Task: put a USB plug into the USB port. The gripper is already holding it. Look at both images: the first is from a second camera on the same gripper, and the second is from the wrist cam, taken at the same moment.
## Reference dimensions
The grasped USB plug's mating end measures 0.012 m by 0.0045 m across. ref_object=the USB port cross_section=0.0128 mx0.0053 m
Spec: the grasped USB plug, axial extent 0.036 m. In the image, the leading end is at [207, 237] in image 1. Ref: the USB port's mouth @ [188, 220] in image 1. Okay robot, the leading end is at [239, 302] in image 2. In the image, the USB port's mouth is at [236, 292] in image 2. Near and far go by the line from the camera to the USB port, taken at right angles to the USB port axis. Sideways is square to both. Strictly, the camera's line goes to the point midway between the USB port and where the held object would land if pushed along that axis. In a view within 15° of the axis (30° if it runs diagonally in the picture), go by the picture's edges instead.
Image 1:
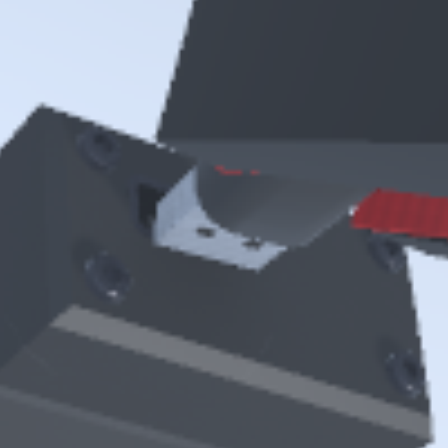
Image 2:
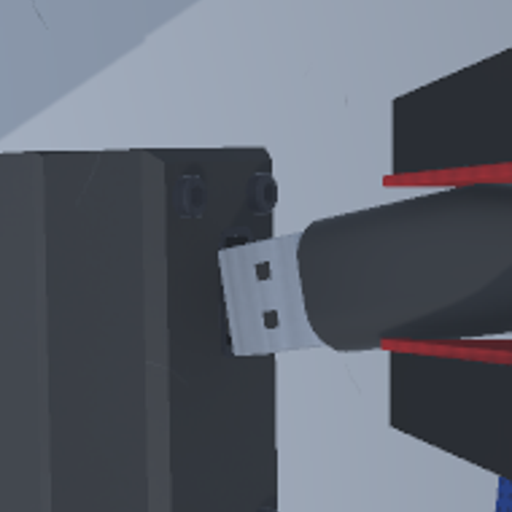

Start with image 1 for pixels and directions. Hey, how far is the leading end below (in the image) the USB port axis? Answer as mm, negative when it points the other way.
2.6
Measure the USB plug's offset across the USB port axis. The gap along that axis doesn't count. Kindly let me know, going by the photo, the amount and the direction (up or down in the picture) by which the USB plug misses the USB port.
Down, 2.6 mm
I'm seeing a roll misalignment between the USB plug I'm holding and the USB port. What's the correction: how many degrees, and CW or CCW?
3° CCW
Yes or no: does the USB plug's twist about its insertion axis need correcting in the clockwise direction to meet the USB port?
No
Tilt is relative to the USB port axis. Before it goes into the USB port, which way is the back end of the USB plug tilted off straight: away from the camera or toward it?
The back end is tilted 18° toward the camera.
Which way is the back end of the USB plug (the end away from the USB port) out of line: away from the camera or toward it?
Toward it
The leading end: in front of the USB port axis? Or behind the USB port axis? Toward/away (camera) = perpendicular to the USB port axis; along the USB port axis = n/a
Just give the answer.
In front
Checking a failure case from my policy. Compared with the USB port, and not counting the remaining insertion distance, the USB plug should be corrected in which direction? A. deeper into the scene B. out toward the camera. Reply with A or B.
A
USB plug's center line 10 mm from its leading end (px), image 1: [249, 200]
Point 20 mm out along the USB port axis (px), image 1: [304, 108]
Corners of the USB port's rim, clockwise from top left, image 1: [136, 182], [235, 216], [239, 258], [139, 225]
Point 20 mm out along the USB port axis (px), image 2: [432, 297]
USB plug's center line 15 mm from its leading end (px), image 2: [360, 281]
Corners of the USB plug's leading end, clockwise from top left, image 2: [215, 250], [245, 249], [262, 354], [232, 356]
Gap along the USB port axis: 1.7 mm
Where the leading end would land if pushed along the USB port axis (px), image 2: [224, 302]
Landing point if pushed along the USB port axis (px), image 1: [198, 245]
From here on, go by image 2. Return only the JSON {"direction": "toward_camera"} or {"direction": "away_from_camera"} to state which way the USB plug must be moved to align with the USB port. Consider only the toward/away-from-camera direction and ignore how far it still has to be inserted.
{"direction": "away_from_camera"}
